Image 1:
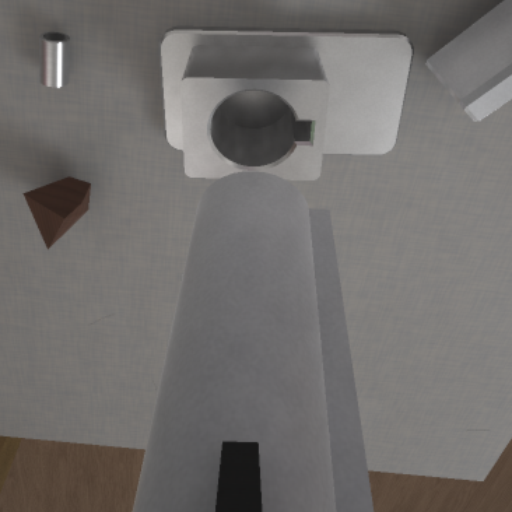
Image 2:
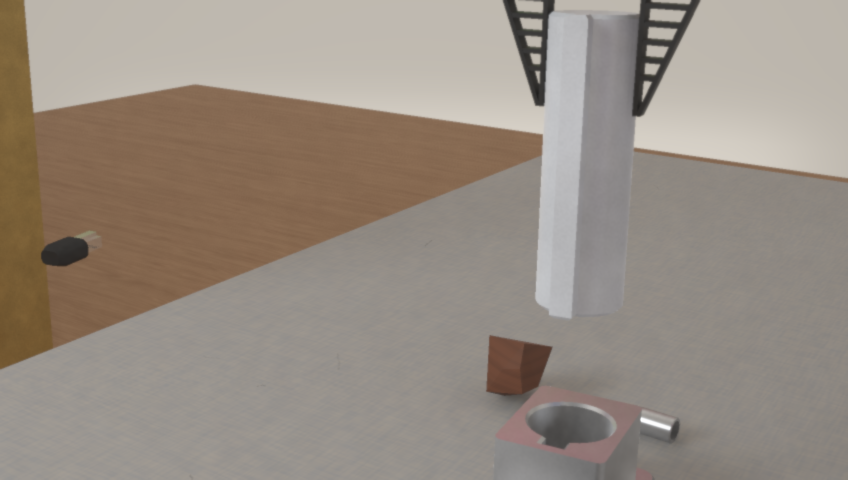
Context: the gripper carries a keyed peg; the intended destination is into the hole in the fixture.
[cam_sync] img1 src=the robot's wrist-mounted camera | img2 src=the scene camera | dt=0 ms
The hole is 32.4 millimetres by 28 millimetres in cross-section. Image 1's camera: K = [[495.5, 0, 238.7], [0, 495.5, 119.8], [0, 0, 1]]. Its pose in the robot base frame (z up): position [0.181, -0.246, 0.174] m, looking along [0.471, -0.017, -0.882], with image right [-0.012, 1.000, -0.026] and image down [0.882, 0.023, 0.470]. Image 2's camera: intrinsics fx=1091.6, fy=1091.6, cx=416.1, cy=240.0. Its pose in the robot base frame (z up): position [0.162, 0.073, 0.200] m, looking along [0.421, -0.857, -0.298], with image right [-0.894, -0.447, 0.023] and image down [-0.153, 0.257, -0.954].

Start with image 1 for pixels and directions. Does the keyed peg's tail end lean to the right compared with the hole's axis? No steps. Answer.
no
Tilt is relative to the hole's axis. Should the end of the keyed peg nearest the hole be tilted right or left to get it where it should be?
left
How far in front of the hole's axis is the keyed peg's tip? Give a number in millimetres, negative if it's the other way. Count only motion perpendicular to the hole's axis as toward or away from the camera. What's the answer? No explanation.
-0.1
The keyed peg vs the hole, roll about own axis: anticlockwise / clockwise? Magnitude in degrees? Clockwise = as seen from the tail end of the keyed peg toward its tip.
0 deg
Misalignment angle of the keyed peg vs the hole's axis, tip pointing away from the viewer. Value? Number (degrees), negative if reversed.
-1
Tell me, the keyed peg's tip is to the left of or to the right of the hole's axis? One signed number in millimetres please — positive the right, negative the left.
-0.1
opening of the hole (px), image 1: [253, 131]
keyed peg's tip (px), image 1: [253, 214]
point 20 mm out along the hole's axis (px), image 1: [253, 166]
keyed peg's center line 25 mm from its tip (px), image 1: [248, 294]
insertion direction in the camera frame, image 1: [0.03, -0.47, 0.88]
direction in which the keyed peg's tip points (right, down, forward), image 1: [0.06, -0.49, 0.87]
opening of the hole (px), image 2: [570, 421]
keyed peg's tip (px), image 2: [578, 304]
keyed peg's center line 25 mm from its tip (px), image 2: [583, 228]
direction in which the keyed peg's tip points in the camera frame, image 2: [-0.02, 0.97, 0.26]
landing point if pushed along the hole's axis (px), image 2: [570, 421]
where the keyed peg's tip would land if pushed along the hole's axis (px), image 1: [253, 131]
